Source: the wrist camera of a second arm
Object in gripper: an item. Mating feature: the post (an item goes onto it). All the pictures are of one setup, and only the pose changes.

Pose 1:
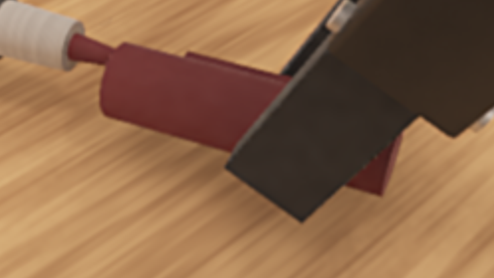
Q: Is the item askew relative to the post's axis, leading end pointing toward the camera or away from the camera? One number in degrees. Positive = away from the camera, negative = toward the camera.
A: 0
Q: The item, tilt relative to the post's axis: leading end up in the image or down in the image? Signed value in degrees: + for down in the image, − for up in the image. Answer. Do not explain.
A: 1
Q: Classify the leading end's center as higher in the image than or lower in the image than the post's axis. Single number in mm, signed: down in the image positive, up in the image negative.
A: 4.1
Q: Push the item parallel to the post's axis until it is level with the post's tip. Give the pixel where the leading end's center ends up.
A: [112, 78]

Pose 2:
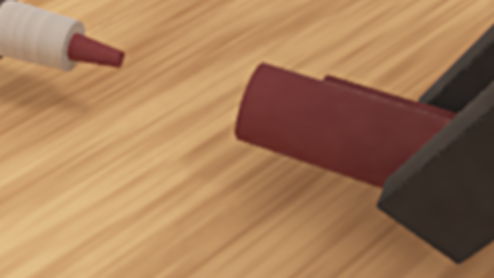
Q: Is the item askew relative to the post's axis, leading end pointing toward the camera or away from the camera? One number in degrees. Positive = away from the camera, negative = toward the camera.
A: -1
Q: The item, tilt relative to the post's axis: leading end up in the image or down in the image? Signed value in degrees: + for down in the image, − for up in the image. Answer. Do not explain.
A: -2
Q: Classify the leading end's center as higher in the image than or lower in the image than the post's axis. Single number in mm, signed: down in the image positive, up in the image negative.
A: 1.0
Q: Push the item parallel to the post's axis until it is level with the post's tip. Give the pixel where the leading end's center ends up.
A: [115, 63]

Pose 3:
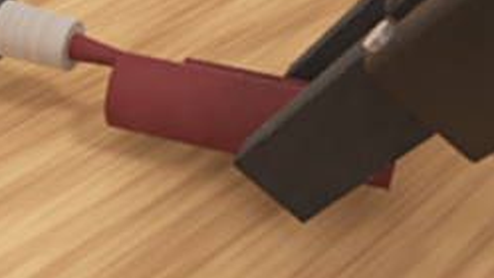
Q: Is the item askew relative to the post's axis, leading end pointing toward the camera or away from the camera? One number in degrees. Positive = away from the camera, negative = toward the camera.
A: -4
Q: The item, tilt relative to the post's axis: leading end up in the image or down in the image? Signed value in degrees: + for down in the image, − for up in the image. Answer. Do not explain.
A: 4
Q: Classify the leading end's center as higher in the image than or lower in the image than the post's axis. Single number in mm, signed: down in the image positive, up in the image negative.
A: 5.9
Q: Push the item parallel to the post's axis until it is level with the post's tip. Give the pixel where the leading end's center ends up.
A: [113, 87]

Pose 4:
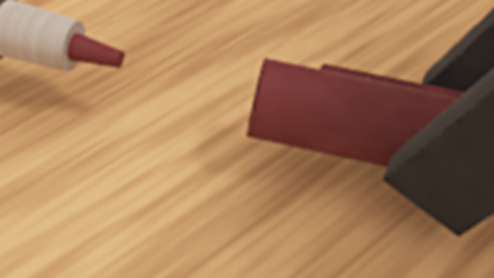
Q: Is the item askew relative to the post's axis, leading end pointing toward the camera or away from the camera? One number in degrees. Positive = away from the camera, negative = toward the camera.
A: -14
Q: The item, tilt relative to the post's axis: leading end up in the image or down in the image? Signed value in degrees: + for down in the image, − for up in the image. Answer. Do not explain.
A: 3
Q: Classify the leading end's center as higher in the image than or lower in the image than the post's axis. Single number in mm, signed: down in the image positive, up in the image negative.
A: 0.1
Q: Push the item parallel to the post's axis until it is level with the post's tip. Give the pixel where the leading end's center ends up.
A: [120, 59]

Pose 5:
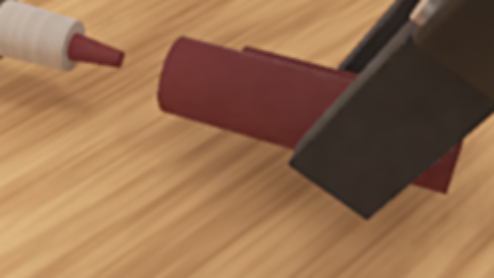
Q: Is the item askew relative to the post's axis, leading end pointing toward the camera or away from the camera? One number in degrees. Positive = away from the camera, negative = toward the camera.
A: 0
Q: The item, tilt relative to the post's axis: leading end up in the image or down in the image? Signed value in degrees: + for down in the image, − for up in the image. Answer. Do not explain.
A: 0
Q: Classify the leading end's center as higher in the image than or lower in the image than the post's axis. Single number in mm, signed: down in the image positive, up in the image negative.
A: 0.0
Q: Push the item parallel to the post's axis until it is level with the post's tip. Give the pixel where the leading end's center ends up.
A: [120, 59]

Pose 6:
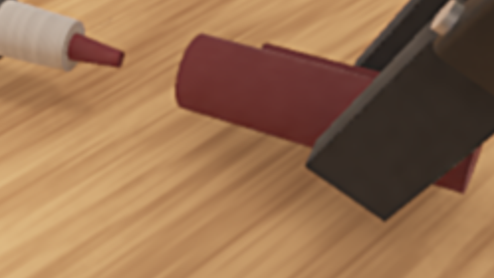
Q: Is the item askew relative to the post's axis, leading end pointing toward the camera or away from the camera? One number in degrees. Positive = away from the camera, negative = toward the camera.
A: 4
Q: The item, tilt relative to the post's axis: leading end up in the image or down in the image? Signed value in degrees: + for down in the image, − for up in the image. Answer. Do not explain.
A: -1
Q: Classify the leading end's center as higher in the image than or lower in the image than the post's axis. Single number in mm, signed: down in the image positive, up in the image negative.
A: -1.6
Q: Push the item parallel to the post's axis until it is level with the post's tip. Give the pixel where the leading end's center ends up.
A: [127, 53]

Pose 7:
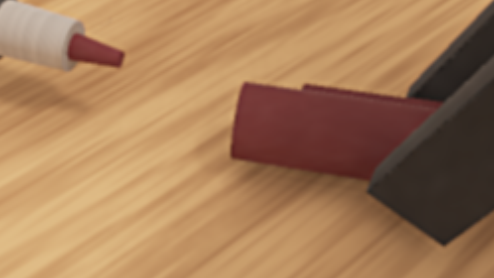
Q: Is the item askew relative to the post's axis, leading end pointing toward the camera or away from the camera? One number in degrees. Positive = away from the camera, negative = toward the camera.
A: -8
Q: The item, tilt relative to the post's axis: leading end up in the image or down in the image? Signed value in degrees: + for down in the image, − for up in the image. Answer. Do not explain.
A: 7
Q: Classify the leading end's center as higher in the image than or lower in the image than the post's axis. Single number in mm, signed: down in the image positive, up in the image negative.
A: 5.3
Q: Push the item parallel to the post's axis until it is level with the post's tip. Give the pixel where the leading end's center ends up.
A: [120, 86]

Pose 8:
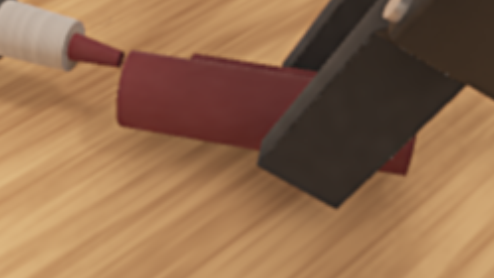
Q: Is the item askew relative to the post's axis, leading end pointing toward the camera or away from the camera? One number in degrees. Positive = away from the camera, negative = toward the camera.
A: -8
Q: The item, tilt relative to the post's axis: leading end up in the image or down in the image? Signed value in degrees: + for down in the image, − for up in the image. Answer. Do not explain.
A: 6
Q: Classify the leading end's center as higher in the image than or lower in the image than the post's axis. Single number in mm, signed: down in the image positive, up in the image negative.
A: 5.3
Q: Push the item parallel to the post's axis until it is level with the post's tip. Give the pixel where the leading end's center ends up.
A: [111, 84]
